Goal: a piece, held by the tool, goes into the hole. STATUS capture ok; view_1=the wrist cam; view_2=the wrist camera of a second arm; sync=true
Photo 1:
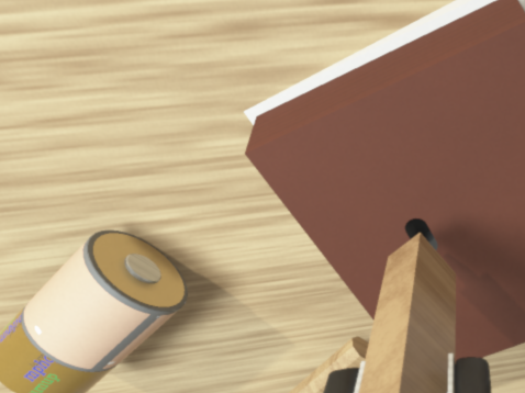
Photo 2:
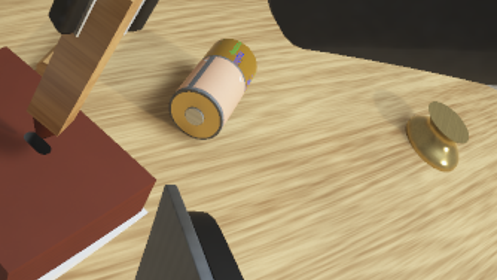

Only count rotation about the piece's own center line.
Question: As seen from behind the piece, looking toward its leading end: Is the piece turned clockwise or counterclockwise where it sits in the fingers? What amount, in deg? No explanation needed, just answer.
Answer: counterclockwise, 32°
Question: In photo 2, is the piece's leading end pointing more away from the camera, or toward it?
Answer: away
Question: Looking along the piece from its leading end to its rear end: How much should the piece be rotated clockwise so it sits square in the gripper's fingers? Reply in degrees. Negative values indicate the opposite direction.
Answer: -32
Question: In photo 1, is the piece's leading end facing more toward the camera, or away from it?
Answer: away
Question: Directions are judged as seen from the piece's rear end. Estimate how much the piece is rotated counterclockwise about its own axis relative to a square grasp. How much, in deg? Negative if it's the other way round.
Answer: 32
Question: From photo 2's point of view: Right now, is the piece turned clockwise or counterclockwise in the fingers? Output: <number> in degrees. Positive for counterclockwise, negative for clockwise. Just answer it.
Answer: 32
